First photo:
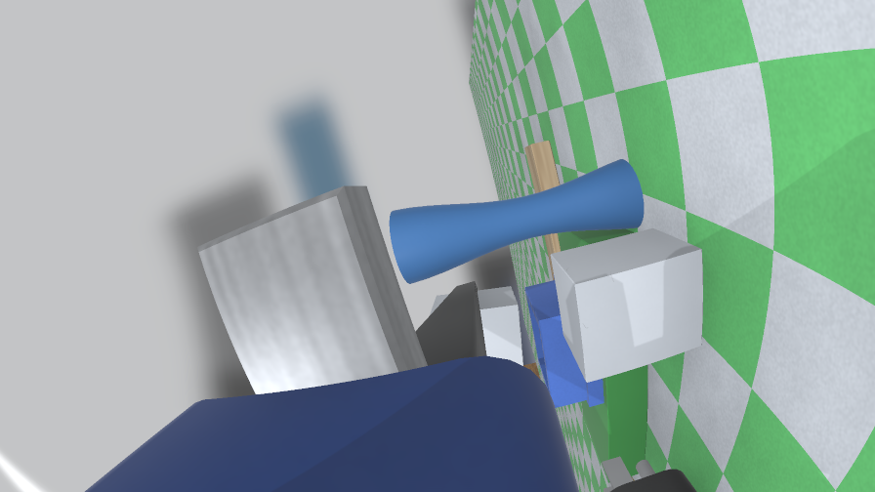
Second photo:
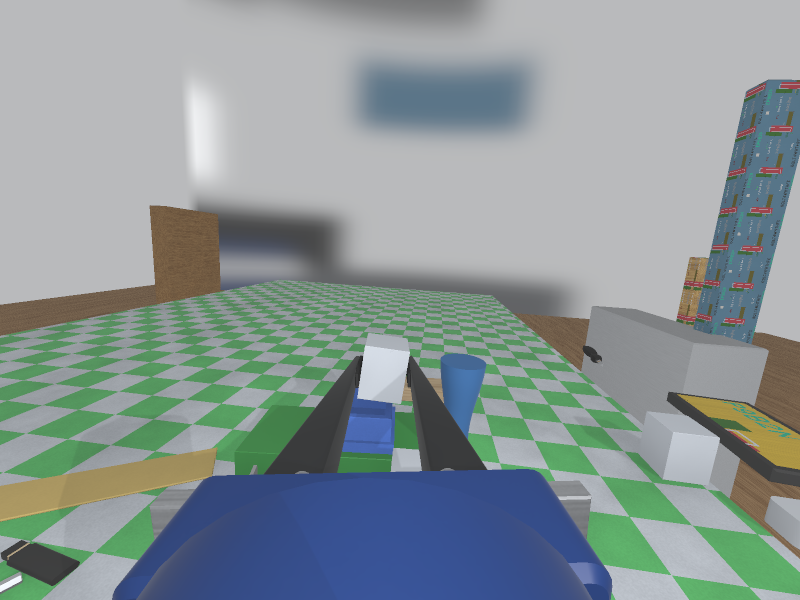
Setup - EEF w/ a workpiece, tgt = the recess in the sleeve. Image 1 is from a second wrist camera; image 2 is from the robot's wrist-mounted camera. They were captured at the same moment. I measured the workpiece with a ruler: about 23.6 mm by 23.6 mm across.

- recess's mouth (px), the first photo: [538, 344]
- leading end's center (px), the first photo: [517, 324]
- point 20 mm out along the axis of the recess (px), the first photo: [487, 355]
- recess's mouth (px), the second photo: [361, 400]
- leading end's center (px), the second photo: [379, 391]
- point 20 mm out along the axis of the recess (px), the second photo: [362, 367]
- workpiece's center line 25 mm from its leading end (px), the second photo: [386, 350]
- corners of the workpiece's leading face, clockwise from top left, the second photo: [361, 379], [399, 384], [400, 404], [357, 398]
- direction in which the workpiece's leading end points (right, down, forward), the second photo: [-0.16, 0.97, 0.18]
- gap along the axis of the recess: 6.4 mm
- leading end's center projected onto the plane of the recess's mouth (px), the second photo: [379, 401]
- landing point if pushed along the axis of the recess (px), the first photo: [534, 320]
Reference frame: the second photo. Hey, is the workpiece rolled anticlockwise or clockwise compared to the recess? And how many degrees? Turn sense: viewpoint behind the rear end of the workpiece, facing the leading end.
anticlockwise, 1.9°
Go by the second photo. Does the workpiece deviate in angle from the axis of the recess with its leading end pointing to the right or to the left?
left
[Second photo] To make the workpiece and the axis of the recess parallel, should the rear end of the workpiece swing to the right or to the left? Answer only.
left
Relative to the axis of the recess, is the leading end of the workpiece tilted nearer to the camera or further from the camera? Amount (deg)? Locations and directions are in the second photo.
further, 1.0°
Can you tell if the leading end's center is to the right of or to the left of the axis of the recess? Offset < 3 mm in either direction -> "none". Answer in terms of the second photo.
right
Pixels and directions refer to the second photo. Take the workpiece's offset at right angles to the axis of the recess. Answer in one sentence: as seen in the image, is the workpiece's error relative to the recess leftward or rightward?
Its error is rightward.
